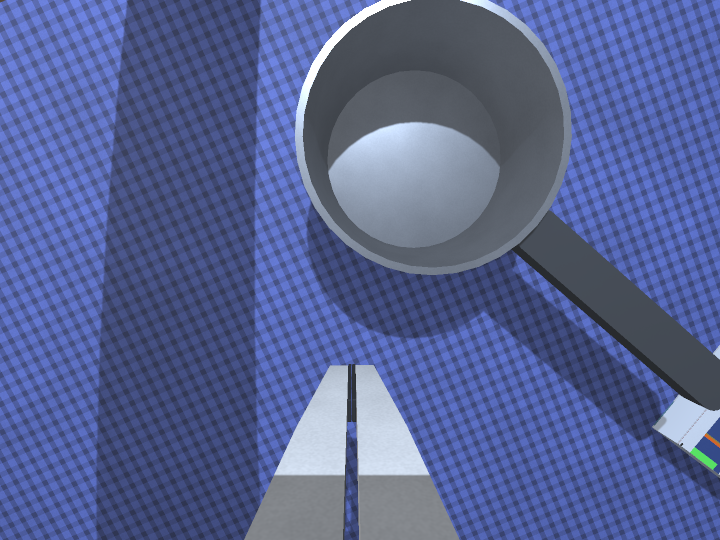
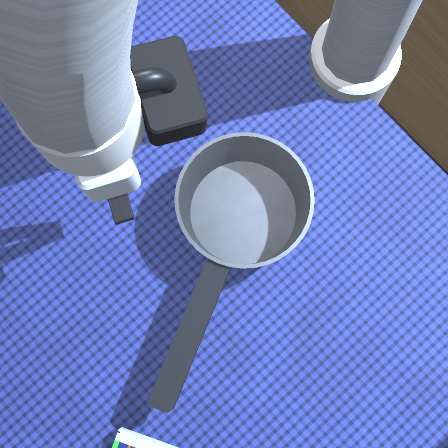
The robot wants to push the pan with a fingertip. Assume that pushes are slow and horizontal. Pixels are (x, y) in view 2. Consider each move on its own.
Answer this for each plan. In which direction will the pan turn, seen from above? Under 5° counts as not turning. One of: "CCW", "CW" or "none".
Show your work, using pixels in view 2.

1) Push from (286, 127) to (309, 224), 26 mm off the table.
Center of mass: (239, 217)
Looking along the push, its line passes 62 mm left of the center of mass.
Pushing on the left turns it clockwise.
Answer: CW

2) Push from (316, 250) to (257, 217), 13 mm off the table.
Center of mass: (239, 217)
Looking along the push, its line passes 10 mm right of the center of mass.
Pushing on the right turns it counterclockwise.
Answer: CCW

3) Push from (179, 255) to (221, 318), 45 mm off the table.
Center of mass: (239, 217)
Looking along the push, its line passes 66 mm right of the center of mass.
Pushing on the right turns it counterclockwise.
Answer: CCW

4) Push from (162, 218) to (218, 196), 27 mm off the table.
Center of mass: (239, 217)
Looking along the push, its line passes 25 mm left of the center of mass.
Pushing on the left turns it clockwise.
Answer: CW

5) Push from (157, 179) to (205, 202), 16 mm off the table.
Center of mass: (239, 217)
The line of the push goes through the center of mass.
That leaves almost no lever to turn it.
Answer: none
